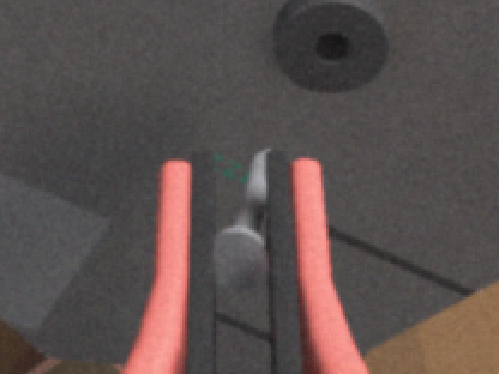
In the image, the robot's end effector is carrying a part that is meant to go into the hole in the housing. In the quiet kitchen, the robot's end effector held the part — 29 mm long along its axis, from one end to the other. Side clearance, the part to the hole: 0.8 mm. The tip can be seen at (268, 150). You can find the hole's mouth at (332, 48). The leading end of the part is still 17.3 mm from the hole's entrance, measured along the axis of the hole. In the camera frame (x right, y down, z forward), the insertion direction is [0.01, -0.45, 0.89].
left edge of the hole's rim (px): (315, 50)
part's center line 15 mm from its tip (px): (253, 203)
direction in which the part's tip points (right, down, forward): [0.15, -0.16, 0.98]
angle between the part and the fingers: 19 deg
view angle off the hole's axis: 36 deg
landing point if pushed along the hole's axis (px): (264, 62)

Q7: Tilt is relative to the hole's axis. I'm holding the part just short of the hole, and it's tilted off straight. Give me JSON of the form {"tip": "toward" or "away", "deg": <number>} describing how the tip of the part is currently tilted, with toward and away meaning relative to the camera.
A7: {"tip": "away", "deg": 18}

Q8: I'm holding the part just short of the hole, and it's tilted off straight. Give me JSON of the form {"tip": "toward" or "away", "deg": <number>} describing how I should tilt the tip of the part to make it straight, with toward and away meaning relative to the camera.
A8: {"tip": "toward", "deg": 18}

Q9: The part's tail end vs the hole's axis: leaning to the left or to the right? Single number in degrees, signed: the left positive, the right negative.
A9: 6

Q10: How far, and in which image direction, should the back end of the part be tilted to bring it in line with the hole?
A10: 6° to the right

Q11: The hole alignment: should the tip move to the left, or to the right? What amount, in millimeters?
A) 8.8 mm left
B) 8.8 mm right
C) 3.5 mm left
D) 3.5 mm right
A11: B

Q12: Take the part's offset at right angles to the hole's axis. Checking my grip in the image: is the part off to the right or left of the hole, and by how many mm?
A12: Left, 8.8 mm

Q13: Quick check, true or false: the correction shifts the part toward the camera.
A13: True

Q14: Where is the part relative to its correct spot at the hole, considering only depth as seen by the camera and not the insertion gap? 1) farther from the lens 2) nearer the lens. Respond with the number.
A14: 1
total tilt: 19 deg
